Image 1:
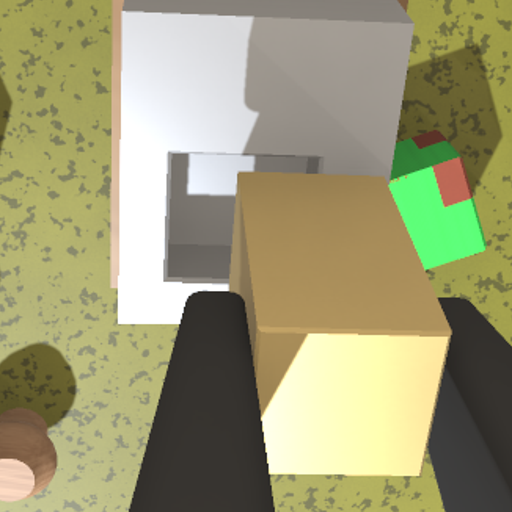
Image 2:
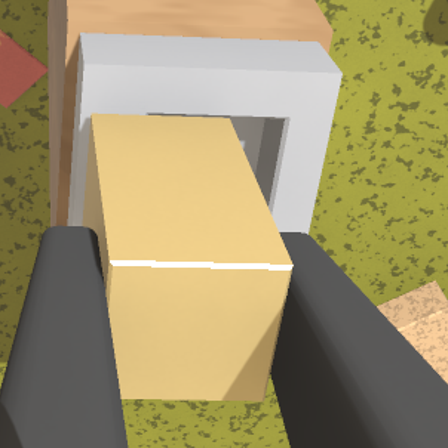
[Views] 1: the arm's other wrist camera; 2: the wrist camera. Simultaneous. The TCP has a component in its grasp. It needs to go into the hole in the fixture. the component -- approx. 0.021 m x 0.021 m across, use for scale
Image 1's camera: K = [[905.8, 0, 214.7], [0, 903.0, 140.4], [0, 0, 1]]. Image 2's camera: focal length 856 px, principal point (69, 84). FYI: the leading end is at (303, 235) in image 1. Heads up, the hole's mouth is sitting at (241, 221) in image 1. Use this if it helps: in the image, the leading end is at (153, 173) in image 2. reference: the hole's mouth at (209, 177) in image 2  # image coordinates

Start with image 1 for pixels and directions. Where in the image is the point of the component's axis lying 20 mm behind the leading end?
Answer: (322, 317)
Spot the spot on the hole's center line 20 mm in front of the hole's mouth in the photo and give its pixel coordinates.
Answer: (250, 301)
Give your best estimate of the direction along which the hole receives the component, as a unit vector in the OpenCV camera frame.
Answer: [-0.03, -0.43, 0.90]
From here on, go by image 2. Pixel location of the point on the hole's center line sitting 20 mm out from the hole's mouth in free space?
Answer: (235, 254)
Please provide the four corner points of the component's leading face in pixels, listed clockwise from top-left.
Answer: (93, 114), (225, 119), (208, 228), (84, 225)
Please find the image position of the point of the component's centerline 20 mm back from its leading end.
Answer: (171, 251)
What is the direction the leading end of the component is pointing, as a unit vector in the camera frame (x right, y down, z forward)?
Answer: [-0.03, -0.43, 0.90]
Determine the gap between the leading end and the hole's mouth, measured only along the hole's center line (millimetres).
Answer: 1.4
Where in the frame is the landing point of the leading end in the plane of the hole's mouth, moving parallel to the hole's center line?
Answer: (152, 169)
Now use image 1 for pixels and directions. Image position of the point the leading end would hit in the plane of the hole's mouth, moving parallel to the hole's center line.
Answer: (302, 230)
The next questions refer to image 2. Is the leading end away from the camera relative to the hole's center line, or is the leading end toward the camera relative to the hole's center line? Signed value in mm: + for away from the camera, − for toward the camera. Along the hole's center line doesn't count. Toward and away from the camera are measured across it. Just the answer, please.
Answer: -4.3
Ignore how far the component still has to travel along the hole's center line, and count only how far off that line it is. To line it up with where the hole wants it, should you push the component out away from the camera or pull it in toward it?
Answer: Push out
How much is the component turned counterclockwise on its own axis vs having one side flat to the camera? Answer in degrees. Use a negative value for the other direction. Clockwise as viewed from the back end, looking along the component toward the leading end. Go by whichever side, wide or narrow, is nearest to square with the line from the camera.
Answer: -17
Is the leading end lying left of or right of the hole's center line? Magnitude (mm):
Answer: 8.3 mm left
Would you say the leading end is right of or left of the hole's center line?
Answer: left
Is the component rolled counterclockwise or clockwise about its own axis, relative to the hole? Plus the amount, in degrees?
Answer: 0 deg
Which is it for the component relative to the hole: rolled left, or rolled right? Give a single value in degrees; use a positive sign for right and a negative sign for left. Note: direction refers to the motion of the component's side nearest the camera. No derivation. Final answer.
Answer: 0
